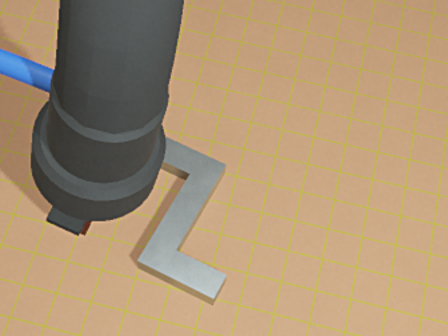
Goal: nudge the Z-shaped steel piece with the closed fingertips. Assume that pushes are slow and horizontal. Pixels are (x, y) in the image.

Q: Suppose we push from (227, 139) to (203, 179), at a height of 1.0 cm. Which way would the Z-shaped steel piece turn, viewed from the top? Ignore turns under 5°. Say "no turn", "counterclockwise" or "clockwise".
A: no turn
